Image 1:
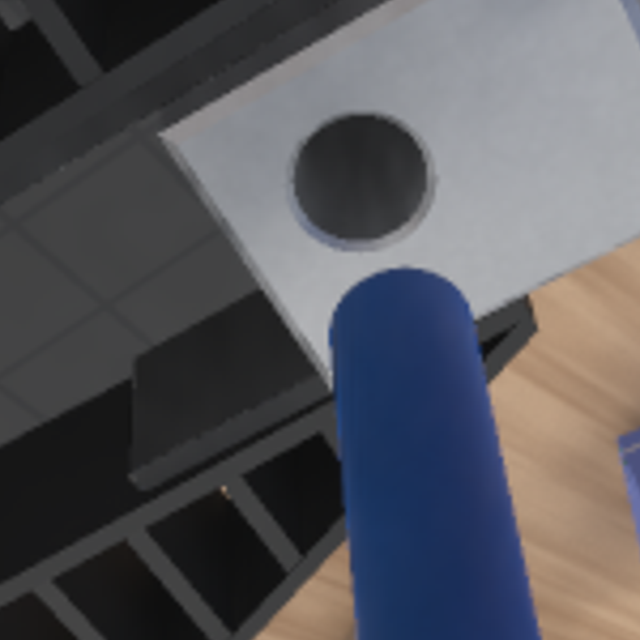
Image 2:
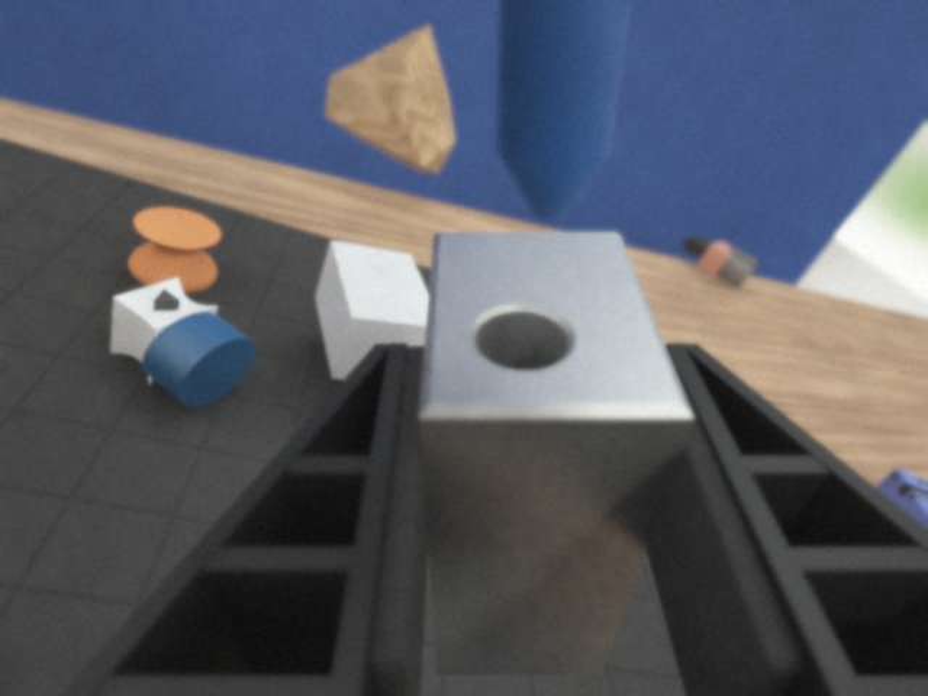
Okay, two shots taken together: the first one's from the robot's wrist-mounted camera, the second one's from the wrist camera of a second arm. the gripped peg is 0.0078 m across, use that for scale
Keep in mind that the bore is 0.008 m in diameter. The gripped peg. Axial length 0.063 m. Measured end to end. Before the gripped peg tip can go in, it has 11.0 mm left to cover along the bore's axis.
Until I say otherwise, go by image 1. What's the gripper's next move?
Move the gripped peg 1.4 mm to the left and 0.8 mm toward the viewer. Then push it straight in.
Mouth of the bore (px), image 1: [360, 183]
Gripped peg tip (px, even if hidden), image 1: [394, 290]
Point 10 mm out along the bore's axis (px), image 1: [367, 271]
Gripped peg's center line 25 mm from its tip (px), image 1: [437, 567]
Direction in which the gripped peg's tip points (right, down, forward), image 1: [-0.05, -0.69, 0.72]
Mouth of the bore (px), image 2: [522, 335]
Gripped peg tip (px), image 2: [547, 211]
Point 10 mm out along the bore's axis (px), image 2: [530, 230]
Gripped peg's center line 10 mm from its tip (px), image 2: [559, 66]
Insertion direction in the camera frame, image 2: [0.00, 0.76, 0.65]
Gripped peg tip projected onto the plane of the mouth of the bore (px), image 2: [536, 327]
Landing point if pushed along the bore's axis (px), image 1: [385, 193]
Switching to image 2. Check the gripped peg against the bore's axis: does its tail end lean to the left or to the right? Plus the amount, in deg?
Left, 1°
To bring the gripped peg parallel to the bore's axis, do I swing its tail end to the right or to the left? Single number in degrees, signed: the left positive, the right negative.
-1
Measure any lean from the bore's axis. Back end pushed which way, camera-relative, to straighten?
Toward the camera.
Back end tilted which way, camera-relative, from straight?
Away from the camera.
